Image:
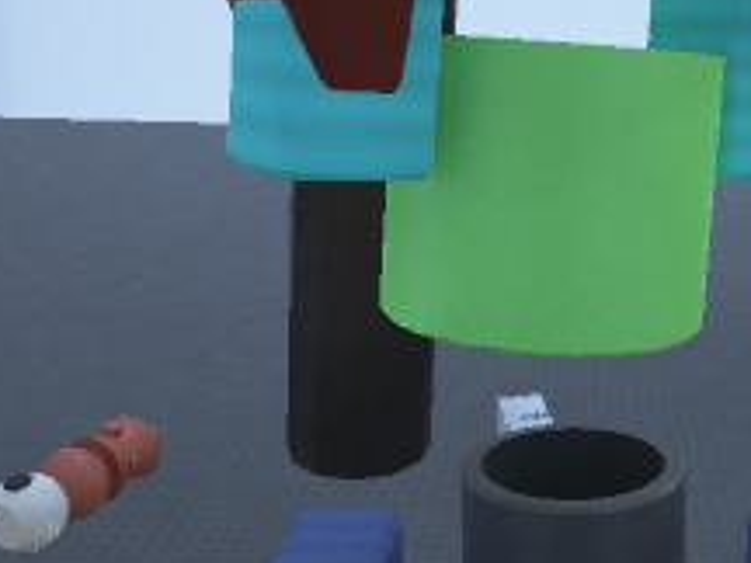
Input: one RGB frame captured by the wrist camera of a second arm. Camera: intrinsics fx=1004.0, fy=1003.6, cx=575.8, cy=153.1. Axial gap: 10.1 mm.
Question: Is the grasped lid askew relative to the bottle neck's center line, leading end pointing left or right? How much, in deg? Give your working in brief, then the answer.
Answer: Leading end at (541,311)
10 mm back along its center line: (552,166)
If it were straight, that would be at (540,165)
The difference has a component of 11.3 px right
At about 14.87 px/mm, that's 11.3 / 14.87 = 0.8 mm
Its tail end leans asin(0.8 / 10) = 5° that way, so its leading end points left
So: left, 5 degrees
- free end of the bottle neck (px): (573,460)
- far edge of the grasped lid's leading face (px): (543,278)
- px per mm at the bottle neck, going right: 14.7
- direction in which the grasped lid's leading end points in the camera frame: [-0.07, 0.99, 0.08]
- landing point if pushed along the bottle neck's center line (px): (542,455)
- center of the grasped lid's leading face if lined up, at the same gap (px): (572,314)
